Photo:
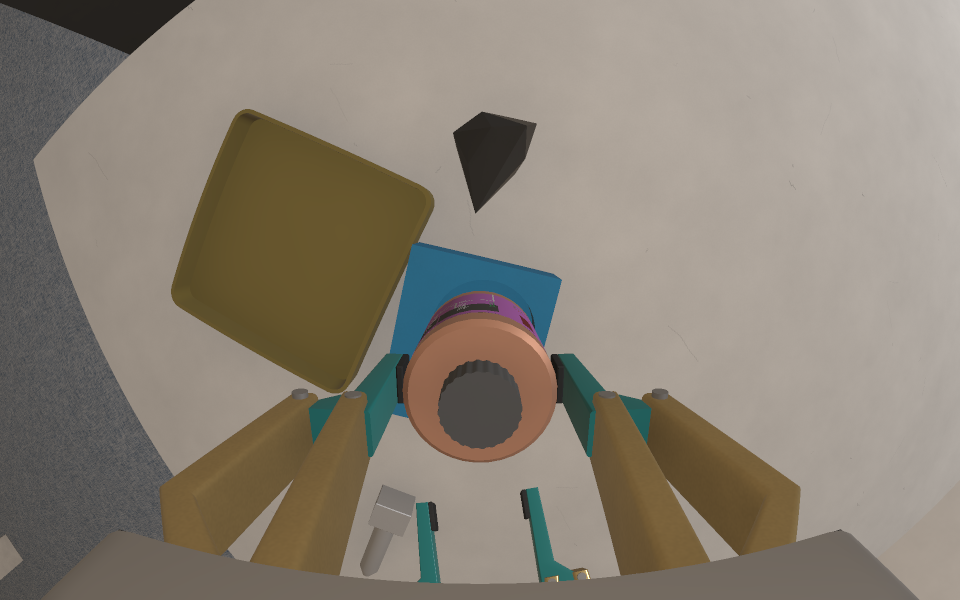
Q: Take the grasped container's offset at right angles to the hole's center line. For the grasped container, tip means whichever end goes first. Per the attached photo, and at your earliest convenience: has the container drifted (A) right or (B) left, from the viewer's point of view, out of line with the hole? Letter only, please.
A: B
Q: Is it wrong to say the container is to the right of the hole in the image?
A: Yes
